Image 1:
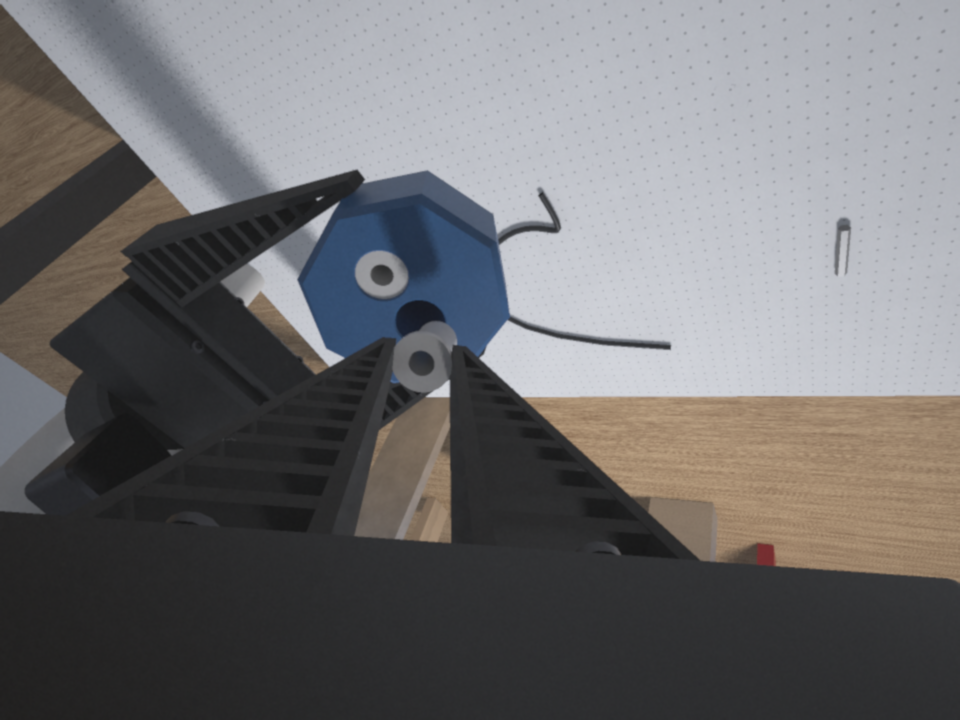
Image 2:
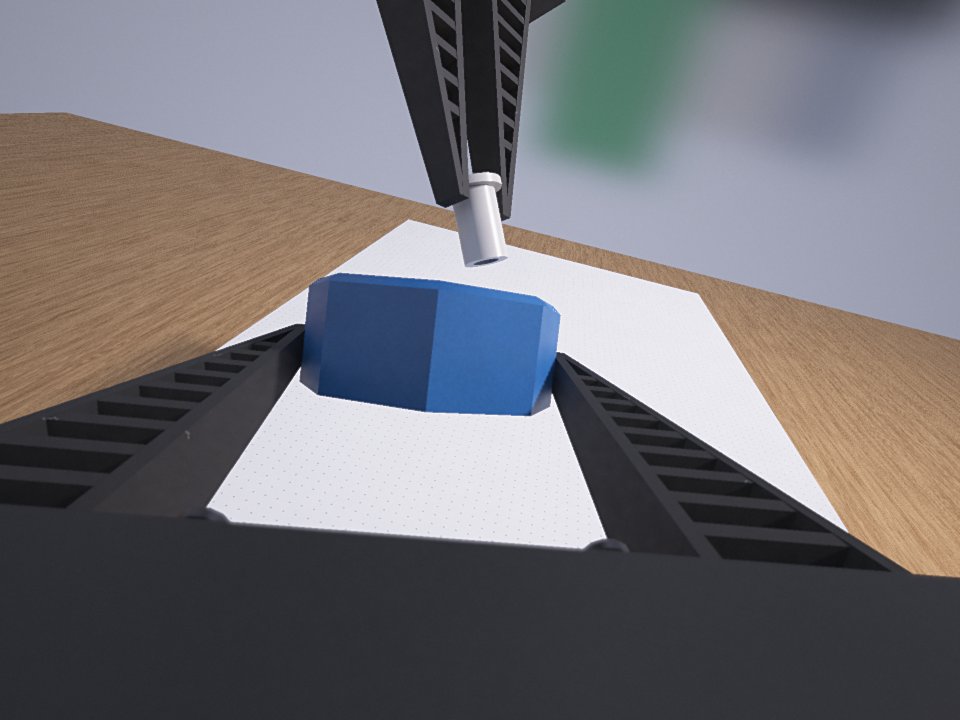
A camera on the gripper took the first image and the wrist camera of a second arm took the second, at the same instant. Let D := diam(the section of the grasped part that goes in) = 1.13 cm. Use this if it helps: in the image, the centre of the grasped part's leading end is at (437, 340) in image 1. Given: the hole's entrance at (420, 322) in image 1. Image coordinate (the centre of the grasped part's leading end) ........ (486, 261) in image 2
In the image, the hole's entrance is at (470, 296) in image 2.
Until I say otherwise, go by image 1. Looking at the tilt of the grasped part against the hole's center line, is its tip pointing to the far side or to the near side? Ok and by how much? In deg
far side, 15°
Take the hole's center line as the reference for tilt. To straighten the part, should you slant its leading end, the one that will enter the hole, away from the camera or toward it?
toward
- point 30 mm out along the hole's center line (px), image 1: (410, 383)
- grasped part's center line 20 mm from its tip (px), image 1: (421, 363)
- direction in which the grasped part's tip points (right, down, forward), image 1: [0.11, -0.30, 0.95]
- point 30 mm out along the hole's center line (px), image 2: (483, 174)
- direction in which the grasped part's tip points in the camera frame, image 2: [0.19, 0.98, 0.01]
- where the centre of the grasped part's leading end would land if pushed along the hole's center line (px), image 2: (482, 299)
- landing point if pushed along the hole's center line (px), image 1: (438, 323)
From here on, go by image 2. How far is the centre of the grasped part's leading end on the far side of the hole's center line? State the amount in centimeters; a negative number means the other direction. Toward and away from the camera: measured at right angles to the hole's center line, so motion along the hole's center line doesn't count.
0.5
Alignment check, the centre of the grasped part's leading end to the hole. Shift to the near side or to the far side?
near side
